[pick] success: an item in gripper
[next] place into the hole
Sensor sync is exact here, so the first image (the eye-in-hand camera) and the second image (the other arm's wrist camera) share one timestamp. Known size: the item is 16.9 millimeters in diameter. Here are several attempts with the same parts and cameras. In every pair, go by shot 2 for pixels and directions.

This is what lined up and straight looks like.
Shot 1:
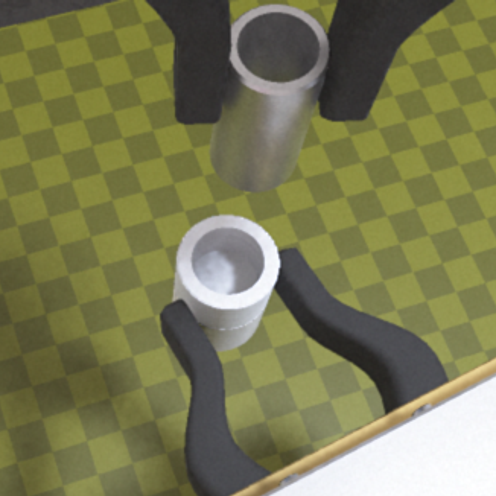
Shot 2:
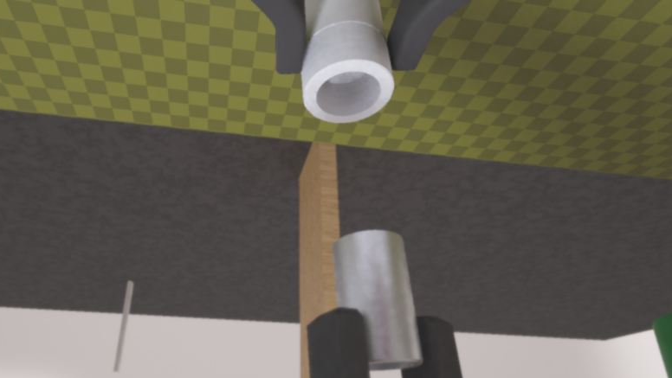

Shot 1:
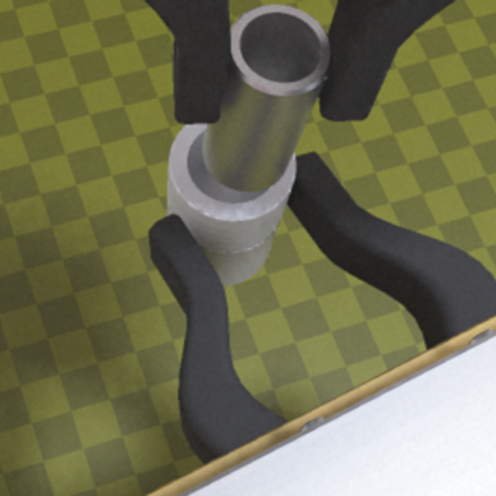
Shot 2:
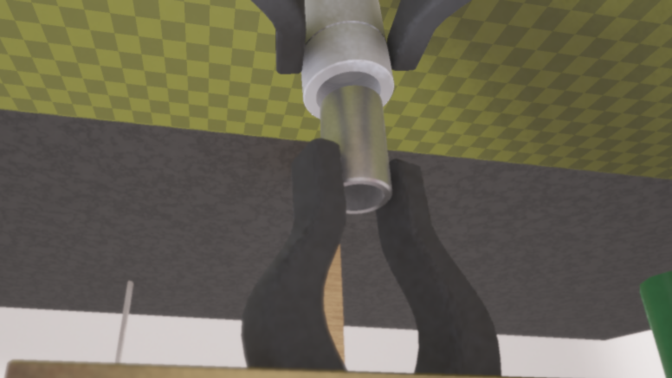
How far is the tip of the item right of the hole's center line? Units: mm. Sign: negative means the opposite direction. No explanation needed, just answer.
0
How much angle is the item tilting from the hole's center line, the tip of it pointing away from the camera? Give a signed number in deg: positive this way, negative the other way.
2
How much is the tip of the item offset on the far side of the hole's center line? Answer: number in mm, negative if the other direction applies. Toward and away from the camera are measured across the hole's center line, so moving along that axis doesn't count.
-3
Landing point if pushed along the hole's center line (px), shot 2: (348, 88)
